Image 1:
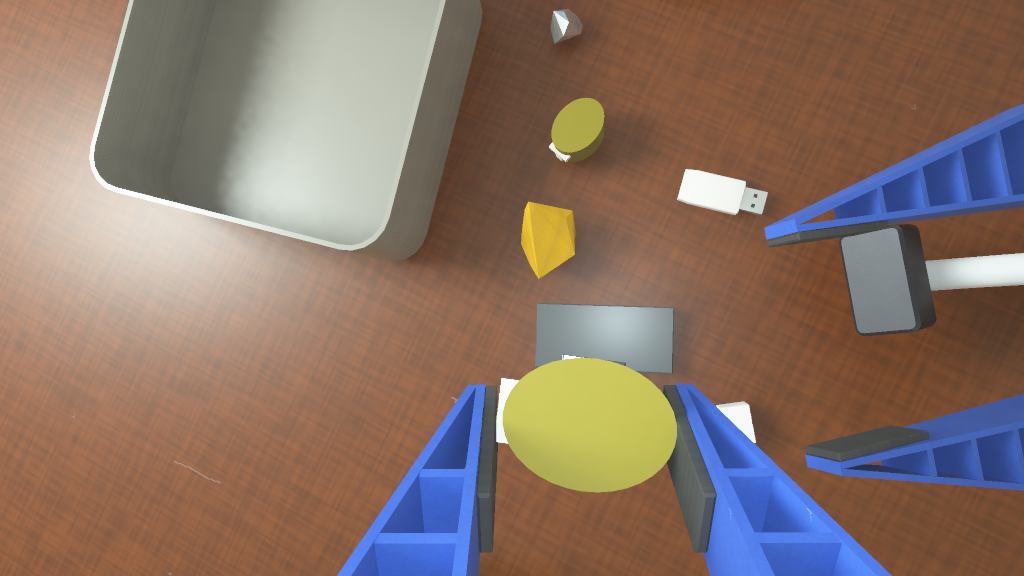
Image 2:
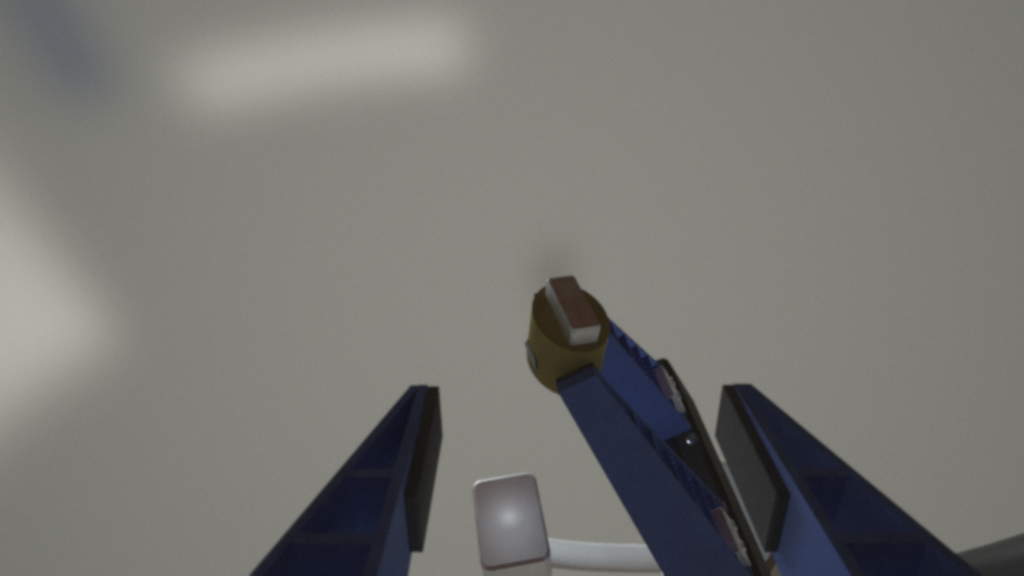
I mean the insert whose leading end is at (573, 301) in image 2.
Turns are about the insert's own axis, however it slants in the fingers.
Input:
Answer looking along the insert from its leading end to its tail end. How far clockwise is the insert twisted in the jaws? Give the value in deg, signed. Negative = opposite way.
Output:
-8

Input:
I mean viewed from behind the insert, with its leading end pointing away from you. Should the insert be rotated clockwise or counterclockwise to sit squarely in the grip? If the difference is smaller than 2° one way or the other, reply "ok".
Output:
Counterclockwise

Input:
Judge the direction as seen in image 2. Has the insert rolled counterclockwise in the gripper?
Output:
Yes

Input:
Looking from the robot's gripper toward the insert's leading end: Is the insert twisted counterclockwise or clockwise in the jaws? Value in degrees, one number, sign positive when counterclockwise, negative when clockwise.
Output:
-8
